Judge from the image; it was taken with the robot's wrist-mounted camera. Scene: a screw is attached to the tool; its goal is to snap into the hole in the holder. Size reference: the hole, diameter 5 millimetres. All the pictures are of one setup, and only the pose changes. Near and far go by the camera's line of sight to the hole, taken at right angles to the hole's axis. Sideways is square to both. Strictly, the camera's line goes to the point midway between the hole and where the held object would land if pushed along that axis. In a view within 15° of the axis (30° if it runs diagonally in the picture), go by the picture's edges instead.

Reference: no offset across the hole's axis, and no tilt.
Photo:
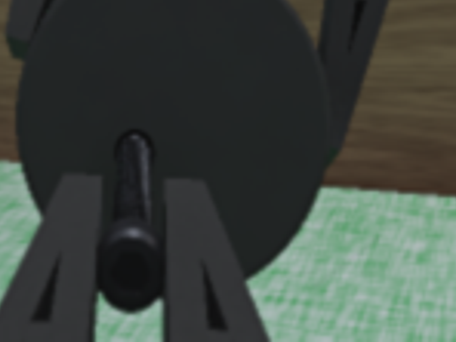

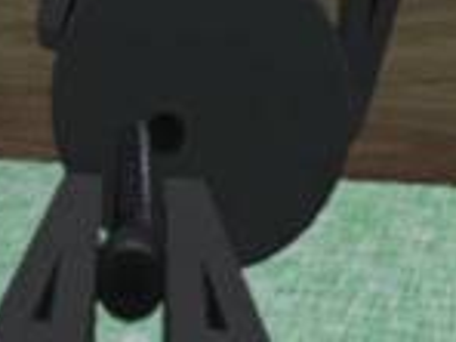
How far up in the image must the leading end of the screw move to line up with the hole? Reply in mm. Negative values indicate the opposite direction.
-1.2
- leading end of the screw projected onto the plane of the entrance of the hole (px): [135, 123]

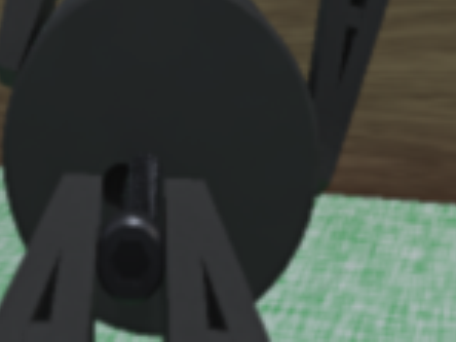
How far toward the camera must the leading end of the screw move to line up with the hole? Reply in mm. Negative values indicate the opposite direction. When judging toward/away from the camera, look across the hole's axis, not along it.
-1.8
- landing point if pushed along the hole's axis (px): [145, 170]

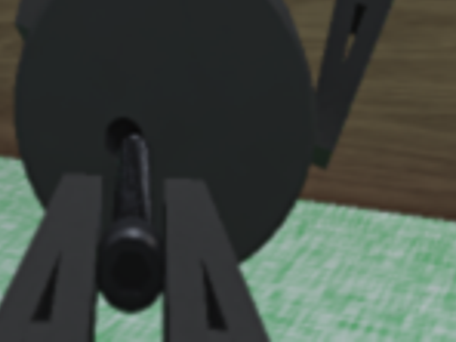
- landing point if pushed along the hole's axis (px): [138, 141]

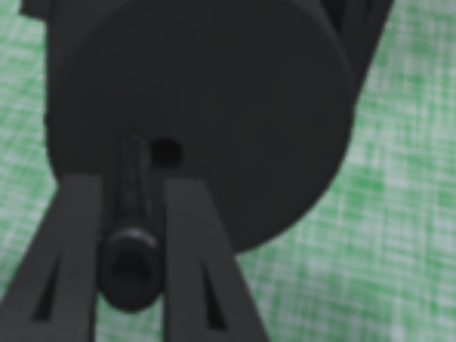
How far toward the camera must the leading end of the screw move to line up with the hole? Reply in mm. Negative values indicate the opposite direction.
-1.9
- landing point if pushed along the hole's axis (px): [133, 147]

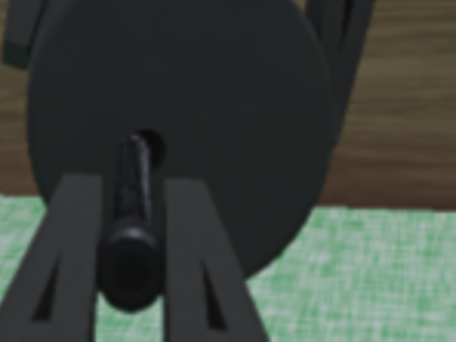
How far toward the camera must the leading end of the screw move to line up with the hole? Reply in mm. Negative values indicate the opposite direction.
-0.7
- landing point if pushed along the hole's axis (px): [133, 151]

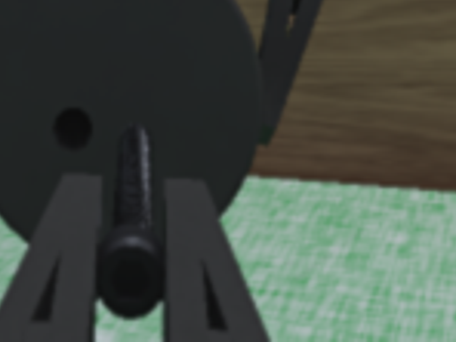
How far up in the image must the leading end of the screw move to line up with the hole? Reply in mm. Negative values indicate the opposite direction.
0.2
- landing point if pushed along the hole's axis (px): [135, 132]

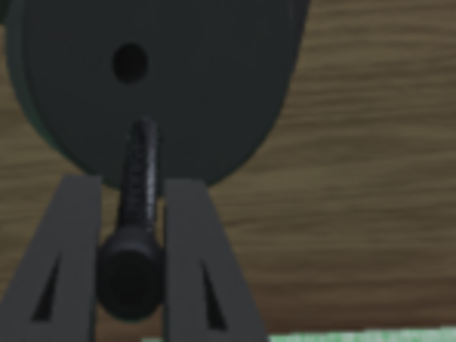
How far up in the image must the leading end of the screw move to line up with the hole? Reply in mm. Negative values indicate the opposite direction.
7.4
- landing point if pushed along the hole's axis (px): [129, 128]
